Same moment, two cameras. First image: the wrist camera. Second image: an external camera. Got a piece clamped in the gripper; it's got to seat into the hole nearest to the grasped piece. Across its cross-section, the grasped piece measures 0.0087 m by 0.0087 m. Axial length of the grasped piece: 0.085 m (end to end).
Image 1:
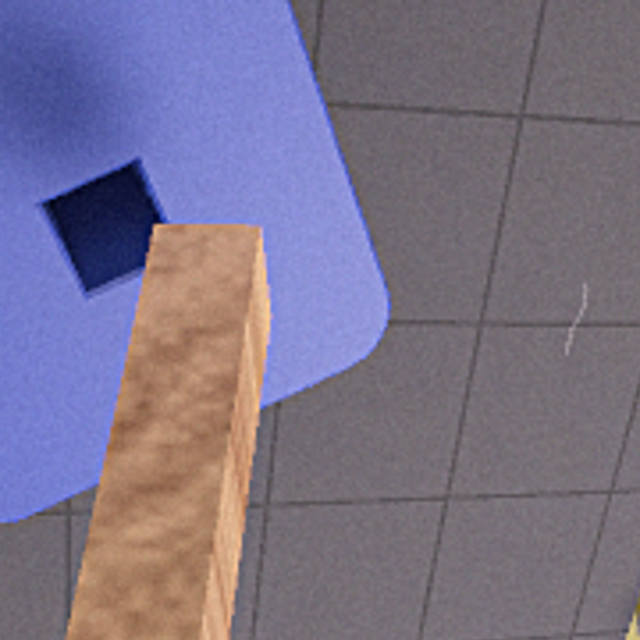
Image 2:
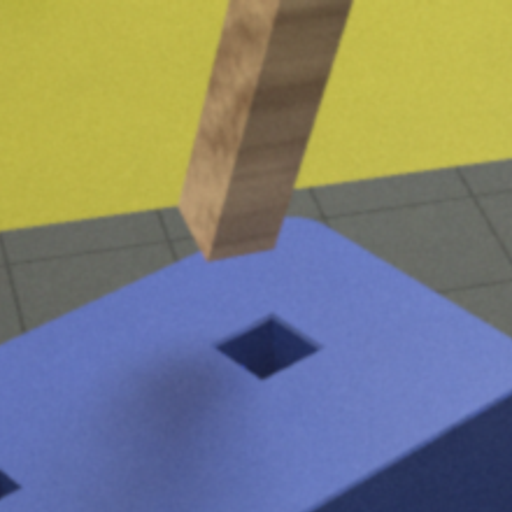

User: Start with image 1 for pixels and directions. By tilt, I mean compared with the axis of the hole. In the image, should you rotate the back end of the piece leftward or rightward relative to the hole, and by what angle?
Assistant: Rightward, 22°
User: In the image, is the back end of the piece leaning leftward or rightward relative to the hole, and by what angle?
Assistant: Leftward, 22°
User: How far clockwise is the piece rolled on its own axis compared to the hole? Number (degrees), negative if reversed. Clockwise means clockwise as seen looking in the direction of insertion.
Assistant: 15
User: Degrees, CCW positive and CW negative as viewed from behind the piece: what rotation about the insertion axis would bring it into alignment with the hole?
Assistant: 15°
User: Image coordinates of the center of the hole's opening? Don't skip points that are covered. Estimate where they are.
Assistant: (111, 230)
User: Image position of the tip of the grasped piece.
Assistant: (214, 269)
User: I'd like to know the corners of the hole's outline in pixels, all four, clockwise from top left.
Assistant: (42, 205), (136, 163), (177, 253), (88, 294)
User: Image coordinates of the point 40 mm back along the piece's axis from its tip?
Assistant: (157, 606)
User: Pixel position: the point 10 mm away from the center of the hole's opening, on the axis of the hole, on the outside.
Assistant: (136, 282)
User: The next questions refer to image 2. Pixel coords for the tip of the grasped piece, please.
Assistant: (225, 229)
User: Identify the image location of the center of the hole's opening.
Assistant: (267, 346)
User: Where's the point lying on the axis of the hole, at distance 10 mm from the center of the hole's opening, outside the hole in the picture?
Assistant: (263, 276)
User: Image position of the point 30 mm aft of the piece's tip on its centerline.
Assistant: (277, 45)
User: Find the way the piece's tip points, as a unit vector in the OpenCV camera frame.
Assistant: [-0.30, 0.52, 0.80]
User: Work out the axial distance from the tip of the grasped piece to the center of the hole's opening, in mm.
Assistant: 13 mm
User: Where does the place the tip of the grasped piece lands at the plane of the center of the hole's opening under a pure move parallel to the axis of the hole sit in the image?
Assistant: (233, 323)
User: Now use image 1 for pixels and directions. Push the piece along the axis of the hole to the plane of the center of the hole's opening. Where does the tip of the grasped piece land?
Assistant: (176, 200)
